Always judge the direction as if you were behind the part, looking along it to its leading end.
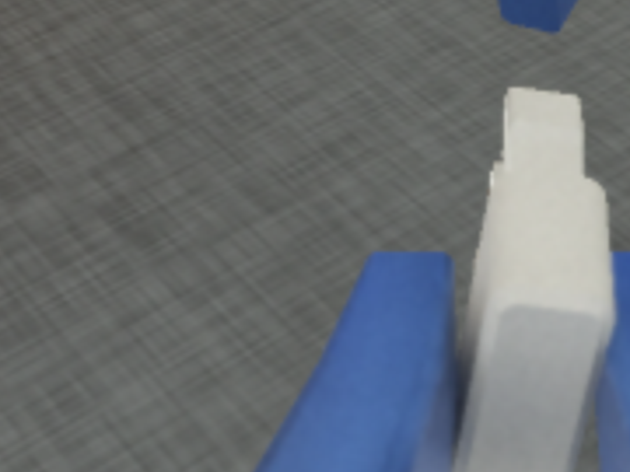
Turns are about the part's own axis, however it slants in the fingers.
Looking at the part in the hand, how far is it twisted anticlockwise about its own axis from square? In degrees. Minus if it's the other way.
-10
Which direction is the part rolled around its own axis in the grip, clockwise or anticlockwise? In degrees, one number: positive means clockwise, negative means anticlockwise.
10
